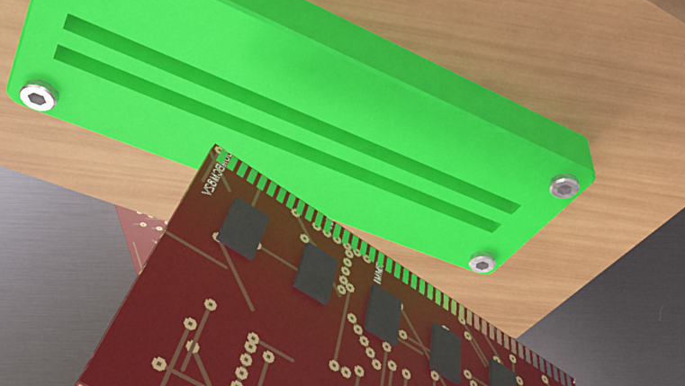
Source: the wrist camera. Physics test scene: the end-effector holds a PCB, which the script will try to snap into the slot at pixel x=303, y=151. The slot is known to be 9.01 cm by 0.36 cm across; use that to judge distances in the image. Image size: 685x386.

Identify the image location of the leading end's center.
(411, 275)
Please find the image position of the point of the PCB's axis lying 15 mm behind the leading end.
(405, 335)
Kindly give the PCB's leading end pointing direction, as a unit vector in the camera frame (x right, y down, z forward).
[0.01, -0.52, 0.86]
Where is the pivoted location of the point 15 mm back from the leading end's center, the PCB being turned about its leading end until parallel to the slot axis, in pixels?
(409, 346)
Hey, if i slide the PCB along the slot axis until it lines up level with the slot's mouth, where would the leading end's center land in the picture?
(414, 208)
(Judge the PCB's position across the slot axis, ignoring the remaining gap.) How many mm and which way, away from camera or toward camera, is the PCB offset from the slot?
14 mm away from the camera.
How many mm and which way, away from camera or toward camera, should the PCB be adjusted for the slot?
14 mm toward the camera.
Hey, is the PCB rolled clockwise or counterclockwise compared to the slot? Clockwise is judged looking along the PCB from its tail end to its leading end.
clockwise
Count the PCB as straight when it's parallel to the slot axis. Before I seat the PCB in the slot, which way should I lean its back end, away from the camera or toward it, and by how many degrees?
Away from the camera, by 11 degrees.
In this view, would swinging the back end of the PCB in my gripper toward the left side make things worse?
Yes
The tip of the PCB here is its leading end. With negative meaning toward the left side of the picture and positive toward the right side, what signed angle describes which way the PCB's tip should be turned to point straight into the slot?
-4°
